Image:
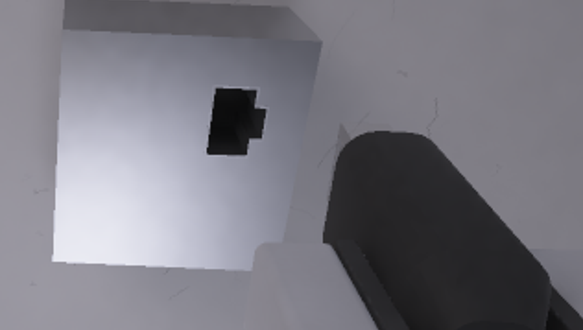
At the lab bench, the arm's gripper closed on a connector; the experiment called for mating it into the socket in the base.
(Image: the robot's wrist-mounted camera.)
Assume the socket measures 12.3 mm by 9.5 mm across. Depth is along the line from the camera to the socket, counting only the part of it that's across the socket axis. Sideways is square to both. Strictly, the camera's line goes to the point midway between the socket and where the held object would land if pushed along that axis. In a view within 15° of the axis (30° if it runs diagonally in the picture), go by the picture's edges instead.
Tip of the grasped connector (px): [356, 161]
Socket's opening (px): [231, 122]
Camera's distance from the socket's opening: 15.3 cm
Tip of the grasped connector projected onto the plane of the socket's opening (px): [307, 96]
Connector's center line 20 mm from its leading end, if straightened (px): [403, 224]
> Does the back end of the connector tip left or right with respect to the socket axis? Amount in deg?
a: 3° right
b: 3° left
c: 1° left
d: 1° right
b
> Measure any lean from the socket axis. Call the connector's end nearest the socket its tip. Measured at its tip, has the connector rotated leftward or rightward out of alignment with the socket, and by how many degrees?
Rightward, 3°
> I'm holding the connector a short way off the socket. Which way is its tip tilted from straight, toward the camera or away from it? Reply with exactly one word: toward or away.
away
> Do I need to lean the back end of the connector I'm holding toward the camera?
No.
